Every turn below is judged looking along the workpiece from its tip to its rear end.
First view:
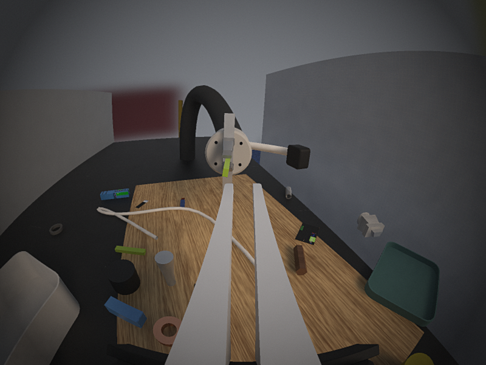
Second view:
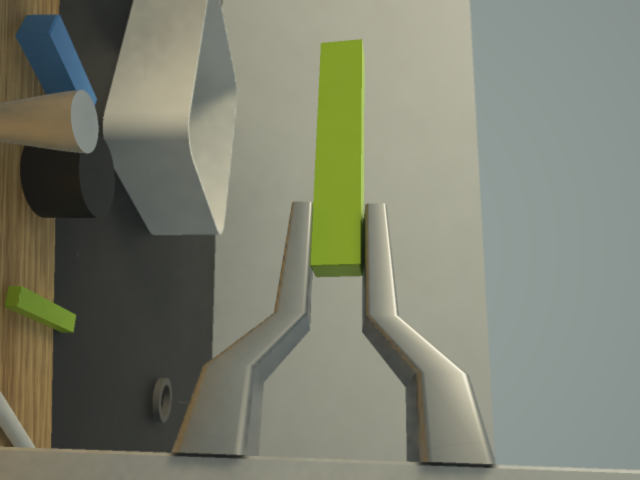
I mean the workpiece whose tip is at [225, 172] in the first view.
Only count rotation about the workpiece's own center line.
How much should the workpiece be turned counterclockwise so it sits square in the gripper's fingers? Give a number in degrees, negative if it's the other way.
8
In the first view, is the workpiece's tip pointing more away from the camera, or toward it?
Toward
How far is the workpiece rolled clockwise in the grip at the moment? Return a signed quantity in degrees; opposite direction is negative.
8
